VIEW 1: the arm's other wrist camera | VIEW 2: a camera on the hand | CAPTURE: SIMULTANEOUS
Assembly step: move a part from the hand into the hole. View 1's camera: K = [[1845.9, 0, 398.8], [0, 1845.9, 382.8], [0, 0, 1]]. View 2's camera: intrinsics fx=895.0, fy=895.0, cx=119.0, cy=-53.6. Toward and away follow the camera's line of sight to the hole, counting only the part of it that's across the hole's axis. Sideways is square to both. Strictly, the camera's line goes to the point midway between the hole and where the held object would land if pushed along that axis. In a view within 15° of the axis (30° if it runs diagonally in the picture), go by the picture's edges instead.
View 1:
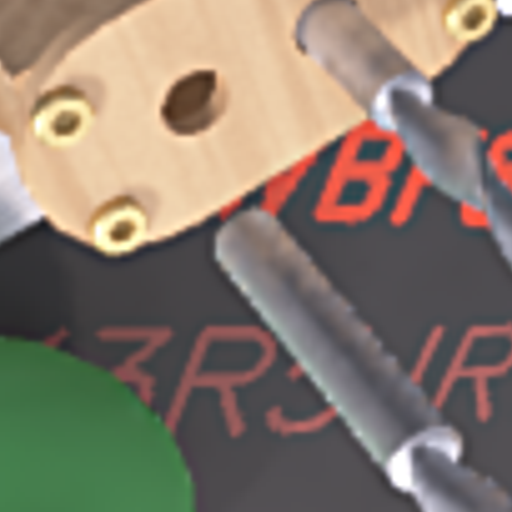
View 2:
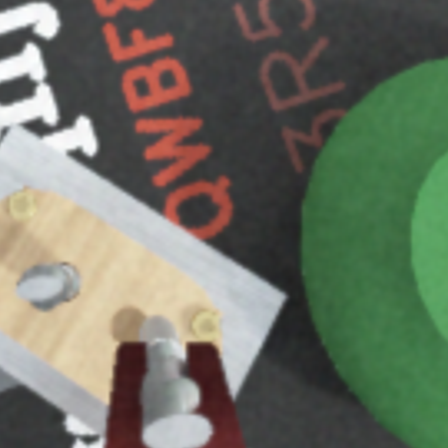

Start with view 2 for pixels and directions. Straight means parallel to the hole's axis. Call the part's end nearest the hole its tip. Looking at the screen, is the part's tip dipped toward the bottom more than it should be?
No
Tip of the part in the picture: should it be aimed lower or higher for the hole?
lower
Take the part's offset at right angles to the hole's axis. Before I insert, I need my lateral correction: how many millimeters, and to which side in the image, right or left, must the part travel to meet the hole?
4.3 mm, left
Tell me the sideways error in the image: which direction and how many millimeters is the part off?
Right, 4.3 mm
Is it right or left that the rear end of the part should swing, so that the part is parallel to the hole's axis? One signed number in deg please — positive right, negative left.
1
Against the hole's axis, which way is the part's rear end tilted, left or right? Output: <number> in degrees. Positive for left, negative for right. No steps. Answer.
1
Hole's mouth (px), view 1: (195, 103)
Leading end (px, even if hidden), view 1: (243, 235)
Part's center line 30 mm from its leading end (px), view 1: (421, 452)
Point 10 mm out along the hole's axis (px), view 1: (247, 164)
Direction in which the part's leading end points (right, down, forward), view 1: [-0.49, -0.59, 0.64]
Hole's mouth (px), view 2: (129, 326)
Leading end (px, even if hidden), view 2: (157, 334)
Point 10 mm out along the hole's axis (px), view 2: (130, 330)
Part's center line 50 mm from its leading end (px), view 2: (168, 390)
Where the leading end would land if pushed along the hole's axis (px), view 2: (154, 328)
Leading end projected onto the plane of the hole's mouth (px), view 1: (166, 140)
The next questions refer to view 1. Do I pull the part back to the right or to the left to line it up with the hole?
right
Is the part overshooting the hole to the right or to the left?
left
